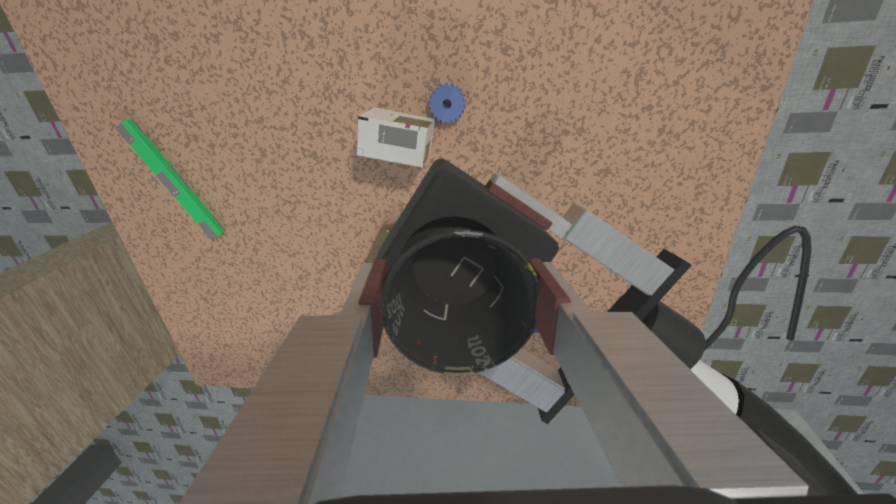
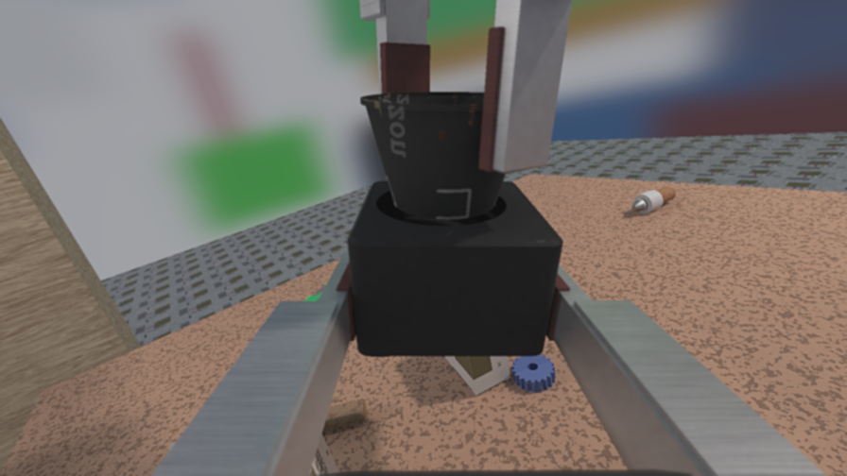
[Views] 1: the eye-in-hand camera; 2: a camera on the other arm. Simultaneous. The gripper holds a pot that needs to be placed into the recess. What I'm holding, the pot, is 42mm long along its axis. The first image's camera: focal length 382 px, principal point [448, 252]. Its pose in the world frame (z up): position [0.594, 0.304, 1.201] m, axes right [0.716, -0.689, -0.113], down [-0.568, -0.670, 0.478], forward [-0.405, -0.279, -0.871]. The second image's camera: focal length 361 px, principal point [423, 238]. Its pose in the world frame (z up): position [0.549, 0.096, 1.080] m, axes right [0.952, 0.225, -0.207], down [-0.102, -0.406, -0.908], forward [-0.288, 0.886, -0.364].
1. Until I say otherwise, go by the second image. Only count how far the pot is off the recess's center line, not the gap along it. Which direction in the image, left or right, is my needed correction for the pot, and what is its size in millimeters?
Left, 1 mm
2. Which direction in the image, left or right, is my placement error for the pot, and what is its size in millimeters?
Right, 1 mm
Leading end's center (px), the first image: [454, 268]
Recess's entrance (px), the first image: [453, 269]
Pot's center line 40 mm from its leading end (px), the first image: [461, 306]
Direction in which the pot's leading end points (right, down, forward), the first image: [-0.05, -0.35, 0.93]
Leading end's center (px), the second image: [444, 200]
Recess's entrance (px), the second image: [440, 201]
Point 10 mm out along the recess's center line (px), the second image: [441, 178]
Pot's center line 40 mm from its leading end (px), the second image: [446, 101]
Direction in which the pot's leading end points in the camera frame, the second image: [0.00, 0.90, 0.43]
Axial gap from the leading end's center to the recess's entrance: 0 mm
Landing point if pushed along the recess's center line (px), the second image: [444, 201]
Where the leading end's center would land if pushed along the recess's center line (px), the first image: [454, 267]
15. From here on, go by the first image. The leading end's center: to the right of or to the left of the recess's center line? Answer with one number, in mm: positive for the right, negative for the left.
1
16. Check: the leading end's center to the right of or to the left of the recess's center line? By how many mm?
Right, 1 mm
